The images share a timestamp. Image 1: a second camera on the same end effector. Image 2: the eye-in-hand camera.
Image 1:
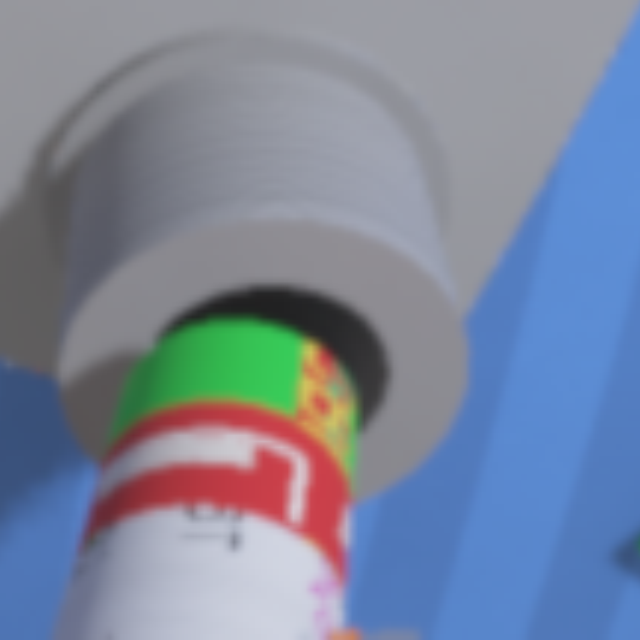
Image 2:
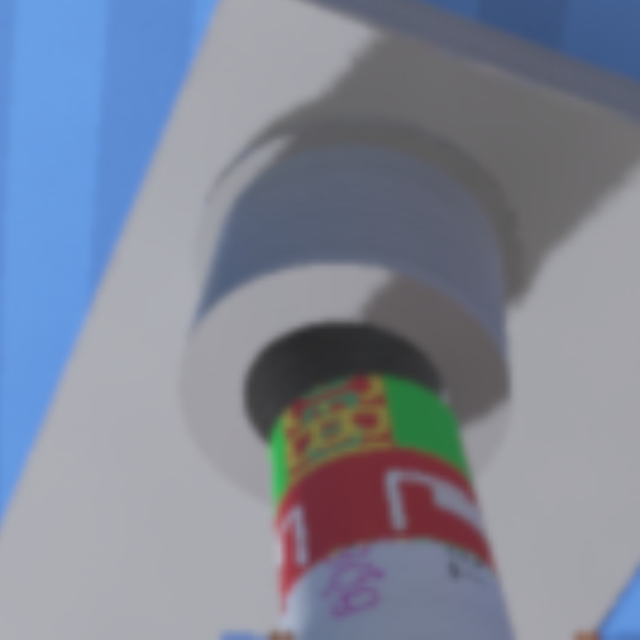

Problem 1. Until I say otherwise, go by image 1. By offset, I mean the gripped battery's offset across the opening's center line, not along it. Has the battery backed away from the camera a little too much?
No
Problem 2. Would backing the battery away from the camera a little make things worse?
No
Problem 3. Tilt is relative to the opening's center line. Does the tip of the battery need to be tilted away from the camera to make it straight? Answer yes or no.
no
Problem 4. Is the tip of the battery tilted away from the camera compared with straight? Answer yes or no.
yes
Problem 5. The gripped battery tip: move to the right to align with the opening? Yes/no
yes
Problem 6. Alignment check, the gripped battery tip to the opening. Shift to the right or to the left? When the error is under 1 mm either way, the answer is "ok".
right
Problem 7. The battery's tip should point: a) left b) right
a
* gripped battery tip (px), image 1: (238, 411)
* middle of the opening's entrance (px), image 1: (265, 381)
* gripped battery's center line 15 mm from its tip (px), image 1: (212, 561)
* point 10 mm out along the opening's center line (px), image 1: (274, 477)
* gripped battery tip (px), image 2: (365, 446)
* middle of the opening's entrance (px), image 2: (344, 401)
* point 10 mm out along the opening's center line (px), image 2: (336, 477)
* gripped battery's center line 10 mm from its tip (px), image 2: (379, 530)
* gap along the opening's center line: 4.5 mm
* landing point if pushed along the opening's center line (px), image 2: (368, 413)
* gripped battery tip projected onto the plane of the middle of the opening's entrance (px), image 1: (236, 369)
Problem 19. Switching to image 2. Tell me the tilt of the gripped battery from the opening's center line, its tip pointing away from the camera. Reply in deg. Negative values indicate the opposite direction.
-1
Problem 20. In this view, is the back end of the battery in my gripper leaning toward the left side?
No
